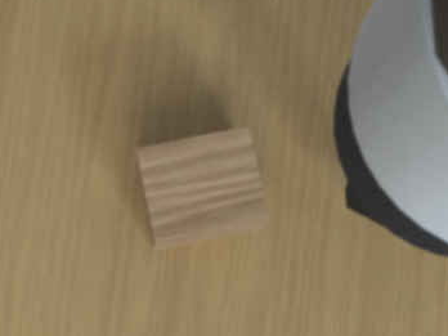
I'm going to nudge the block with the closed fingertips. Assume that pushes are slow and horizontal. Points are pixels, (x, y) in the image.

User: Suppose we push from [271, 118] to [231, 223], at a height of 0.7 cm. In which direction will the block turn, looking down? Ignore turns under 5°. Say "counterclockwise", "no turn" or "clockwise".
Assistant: clockwise
